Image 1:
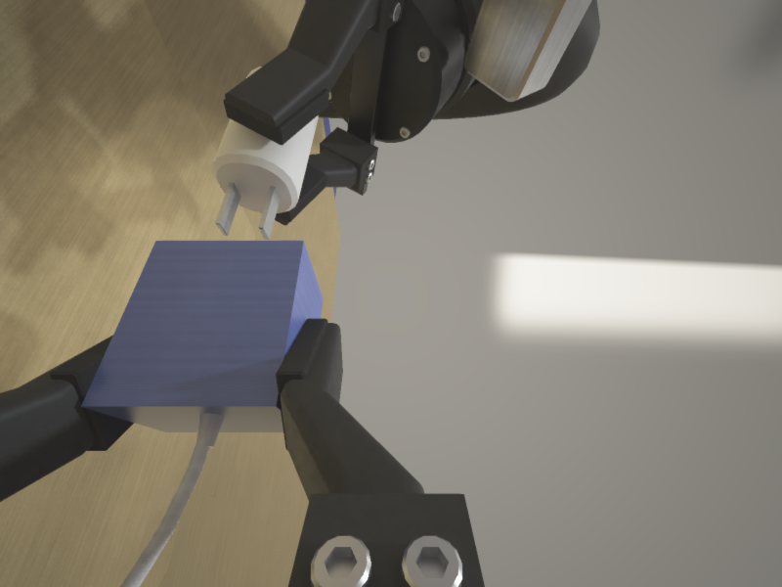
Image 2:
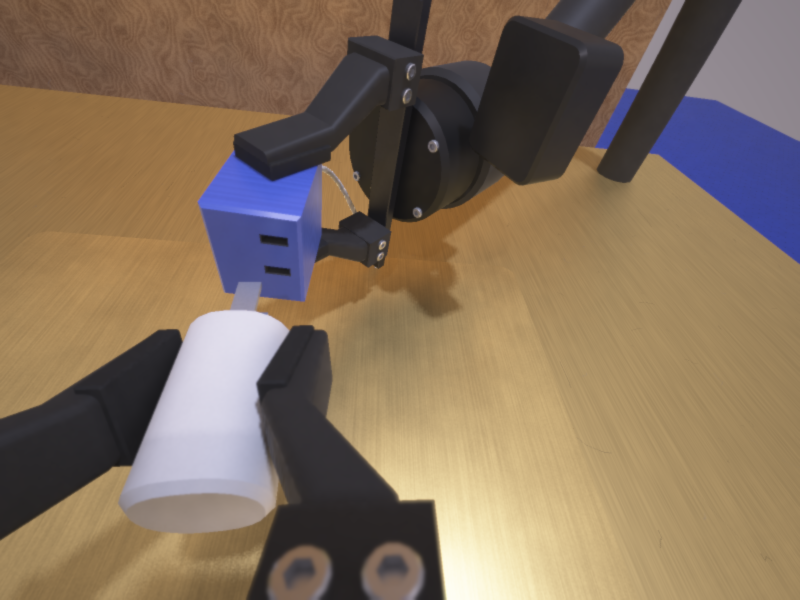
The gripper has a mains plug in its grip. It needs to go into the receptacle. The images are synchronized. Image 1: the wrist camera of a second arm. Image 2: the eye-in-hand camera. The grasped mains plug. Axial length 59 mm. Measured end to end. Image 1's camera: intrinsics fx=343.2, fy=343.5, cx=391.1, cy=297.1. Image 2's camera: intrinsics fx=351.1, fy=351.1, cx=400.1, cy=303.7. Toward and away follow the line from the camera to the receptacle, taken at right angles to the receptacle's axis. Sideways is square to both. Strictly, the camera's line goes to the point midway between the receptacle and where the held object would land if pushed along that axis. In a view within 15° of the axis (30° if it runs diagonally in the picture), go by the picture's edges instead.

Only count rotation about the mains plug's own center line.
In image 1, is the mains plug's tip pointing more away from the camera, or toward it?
toward
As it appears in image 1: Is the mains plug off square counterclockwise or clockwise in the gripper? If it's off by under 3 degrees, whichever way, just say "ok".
counterclockwise
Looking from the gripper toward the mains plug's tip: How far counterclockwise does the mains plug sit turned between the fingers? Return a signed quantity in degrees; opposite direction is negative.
-7
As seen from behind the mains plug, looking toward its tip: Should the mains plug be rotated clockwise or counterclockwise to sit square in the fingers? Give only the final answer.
counterclockwise
